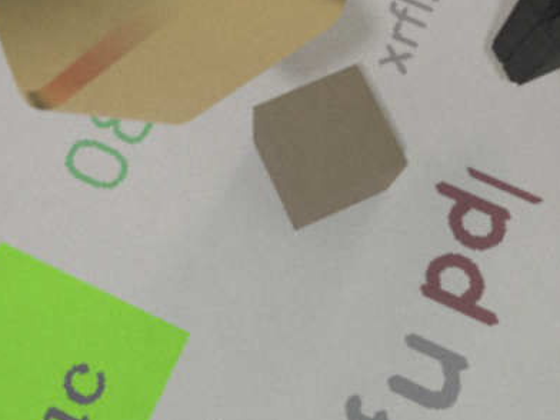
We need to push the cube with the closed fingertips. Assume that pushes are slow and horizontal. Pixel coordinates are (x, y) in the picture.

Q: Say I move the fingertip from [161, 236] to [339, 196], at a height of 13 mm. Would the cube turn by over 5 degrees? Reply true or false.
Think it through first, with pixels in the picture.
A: In the picture, it goes mostly right.
The center of mass is at [324, 151].
The push's line passes below the center of mass.
Pushing right, below the center of mass, turns it counterclockwise.
Answer: true
